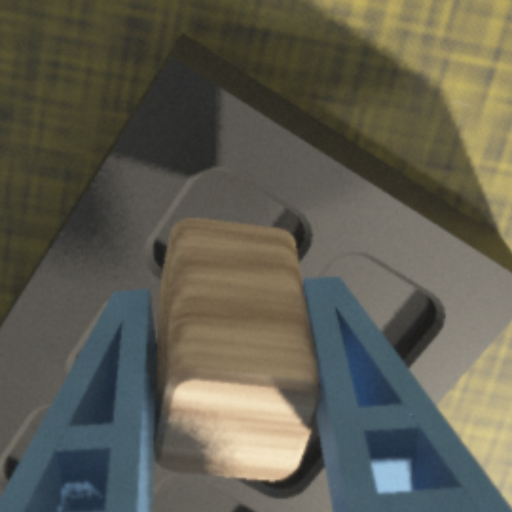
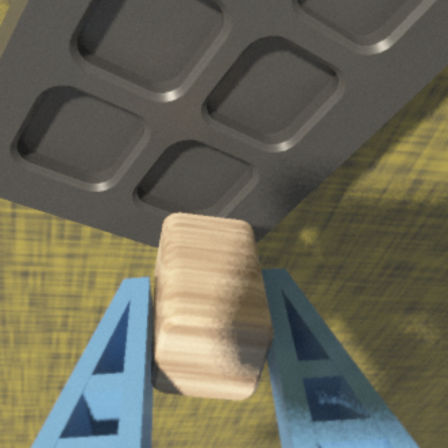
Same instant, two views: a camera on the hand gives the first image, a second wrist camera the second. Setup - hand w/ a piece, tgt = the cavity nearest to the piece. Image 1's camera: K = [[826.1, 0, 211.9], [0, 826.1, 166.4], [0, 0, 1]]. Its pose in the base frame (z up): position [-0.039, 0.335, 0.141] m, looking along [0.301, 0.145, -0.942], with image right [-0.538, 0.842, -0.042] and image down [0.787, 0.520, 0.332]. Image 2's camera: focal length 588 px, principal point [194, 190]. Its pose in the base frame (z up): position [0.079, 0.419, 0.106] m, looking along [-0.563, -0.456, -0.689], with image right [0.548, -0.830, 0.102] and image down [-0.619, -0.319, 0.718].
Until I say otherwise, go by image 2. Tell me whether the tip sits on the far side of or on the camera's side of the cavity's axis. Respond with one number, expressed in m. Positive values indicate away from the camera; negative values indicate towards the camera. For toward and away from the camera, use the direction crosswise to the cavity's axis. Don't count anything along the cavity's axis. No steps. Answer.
+0.0031
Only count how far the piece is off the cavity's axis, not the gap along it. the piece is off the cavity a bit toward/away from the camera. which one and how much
away, 3.1 mm
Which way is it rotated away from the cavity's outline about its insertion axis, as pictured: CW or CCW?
CCW
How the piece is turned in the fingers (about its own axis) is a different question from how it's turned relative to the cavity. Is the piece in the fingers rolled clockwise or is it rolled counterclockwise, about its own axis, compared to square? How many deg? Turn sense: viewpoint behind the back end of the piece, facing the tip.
Clockwise, 13.4°
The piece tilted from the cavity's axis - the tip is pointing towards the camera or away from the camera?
Away
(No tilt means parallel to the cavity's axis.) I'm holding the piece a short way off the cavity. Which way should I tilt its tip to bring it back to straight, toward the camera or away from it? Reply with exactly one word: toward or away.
toward
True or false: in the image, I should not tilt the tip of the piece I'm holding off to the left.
False
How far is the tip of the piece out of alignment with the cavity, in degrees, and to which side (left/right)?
2.4 degrees, right
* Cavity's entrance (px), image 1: [227, 245]
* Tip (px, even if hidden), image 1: [225, 267]
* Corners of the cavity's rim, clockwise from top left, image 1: [208, 162], [316, 229], [245, 322], [141, 261]
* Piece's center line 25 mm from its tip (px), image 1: [234, 406]
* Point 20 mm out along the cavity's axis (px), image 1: [224, 306]
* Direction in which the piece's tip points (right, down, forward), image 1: [-0.03, -0.55, 0.83]
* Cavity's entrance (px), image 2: [195, 187]
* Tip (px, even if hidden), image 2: [202, 250]
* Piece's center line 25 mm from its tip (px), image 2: [209, 345]
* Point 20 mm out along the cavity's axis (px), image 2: [206, 263]
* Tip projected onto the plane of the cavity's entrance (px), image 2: [195, 197]
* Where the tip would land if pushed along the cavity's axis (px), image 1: [227, 227]
